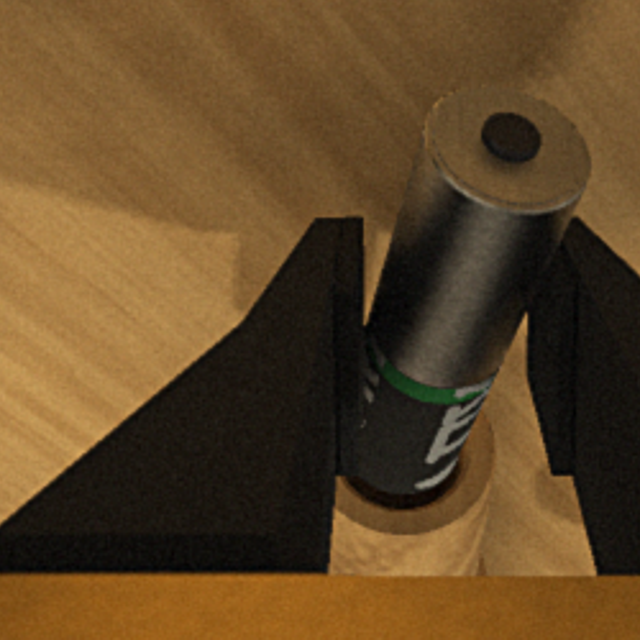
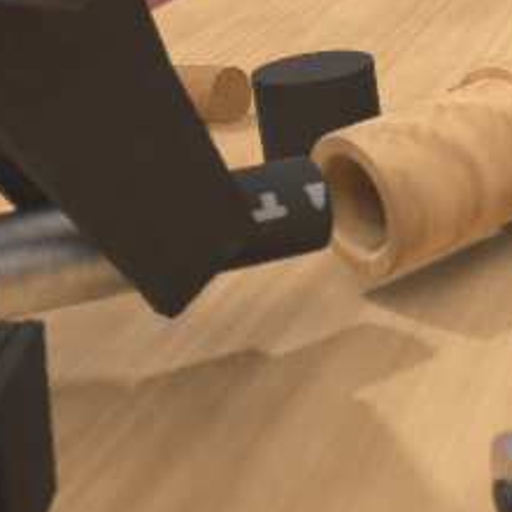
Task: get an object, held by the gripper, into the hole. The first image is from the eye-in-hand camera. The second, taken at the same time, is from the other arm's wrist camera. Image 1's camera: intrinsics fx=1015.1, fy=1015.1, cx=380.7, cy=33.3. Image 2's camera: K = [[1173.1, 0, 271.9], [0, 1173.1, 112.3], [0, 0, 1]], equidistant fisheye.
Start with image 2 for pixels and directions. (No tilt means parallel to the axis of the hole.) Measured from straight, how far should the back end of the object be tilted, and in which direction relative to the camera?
5°, toward the camera

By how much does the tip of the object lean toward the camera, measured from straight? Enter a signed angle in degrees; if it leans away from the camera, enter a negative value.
5°

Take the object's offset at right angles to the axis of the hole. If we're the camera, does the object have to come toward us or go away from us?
away from us

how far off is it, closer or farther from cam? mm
closer, 2 mm

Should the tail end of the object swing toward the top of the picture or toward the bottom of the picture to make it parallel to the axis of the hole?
down

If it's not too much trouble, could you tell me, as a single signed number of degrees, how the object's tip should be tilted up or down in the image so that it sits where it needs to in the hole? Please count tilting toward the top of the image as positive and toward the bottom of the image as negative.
+8°
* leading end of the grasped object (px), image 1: [398, 433]
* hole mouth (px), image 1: [400, 444]
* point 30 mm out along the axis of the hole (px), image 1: [413, 279]
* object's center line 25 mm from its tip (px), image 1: [444, 311]
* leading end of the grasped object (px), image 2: [312, 203]
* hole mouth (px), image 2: [351, 207]
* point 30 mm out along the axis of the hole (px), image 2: [181, 273]
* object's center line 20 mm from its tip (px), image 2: [186, 229]
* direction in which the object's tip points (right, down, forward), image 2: [0.90, -0.15, 0.40]
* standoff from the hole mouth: 7 mm
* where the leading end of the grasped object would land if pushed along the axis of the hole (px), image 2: [351, 188]
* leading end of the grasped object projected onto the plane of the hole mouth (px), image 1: [395, 468]

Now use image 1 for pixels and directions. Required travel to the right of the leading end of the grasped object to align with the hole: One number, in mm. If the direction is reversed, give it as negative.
0

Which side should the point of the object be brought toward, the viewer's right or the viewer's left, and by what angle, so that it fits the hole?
The viewer's right, 8°

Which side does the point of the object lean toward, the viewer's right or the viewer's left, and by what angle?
The viewer's left, 8°
